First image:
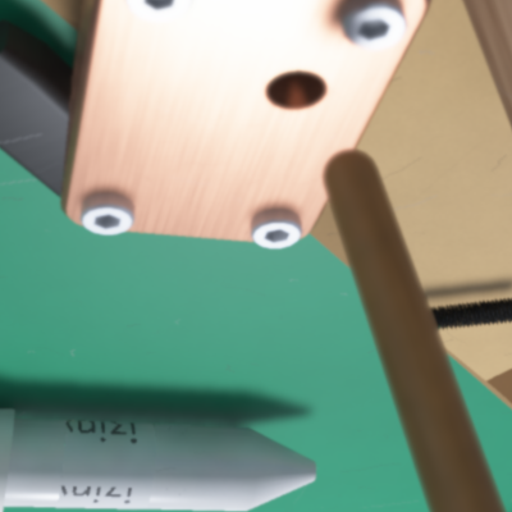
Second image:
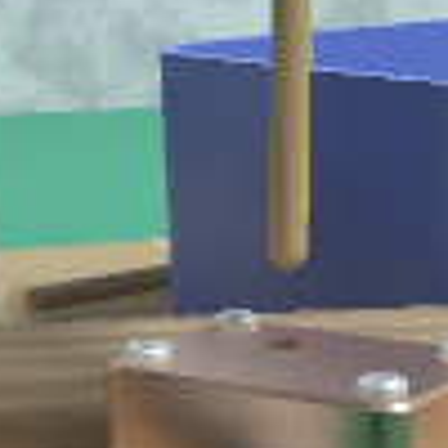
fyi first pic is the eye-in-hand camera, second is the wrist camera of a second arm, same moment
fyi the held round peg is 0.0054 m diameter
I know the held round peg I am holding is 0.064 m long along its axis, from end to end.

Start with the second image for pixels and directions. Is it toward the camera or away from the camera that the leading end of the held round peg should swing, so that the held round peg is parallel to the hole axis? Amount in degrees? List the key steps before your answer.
If it were straight, the held round peg would be seen about 79° from end-on
It's seen about 88° from end-on
Its rear end leans 88 - 79 = 9° away from the camera, so its leading end points toward the camera
=> Away, 9°
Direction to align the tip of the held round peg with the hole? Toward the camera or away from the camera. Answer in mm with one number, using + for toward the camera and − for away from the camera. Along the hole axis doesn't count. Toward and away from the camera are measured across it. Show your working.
The second image: leading end at (287, 270), hole at (289, 343)
The first image: leading end at (343, 155), hole at (296, 90)
Let g be the gap along the axis, d the offset away from the second image's camera, and s the offset to the right in the second image
s ≈ 0.0 mm
In the second image it looks 10.2 mm out along the axis: 0.97 g + 0.24 d = 10.2
In the first image it looks 3.9 mm across the axis (right is positive): 0.96 d + 0.28 s = 3.9
Solving: g = 9.5 mm, d = 4.1 mm
=> 4.1
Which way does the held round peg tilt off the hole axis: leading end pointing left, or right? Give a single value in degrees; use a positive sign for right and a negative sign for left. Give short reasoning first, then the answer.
Leading end at (287, 270)
30 mm back along its center line: (290, 51)
If it were straight, that would be at (281, 51)
The difference has a component of 9.7 px right
At about 7.38 px/mm, that's 9.7 / 7.38 = 1.3 mm
Its rear end leans asin(1.3 / 30) = 2° that way, so its leading end points left
=> -2
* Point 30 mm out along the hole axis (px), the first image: (320, 364)
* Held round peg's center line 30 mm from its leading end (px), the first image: (448, 457)
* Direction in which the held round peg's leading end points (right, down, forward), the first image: [-0.24, -0.74, 0.63]
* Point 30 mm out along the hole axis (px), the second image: (283, 126)
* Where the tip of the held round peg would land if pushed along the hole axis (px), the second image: (289, 337)
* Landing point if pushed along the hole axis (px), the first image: (333, 80)
